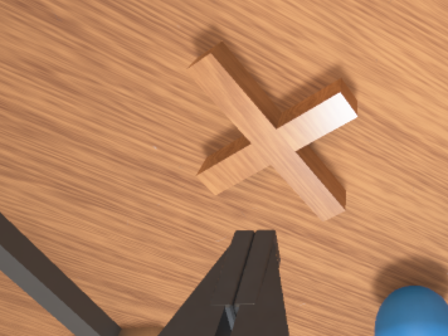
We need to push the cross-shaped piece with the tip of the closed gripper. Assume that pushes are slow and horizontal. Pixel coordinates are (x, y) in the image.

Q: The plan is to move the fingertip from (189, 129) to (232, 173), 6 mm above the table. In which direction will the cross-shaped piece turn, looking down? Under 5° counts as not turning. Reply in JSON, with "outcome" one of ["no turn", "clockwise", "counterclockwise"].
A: {"outcome": "counterclockwise"}
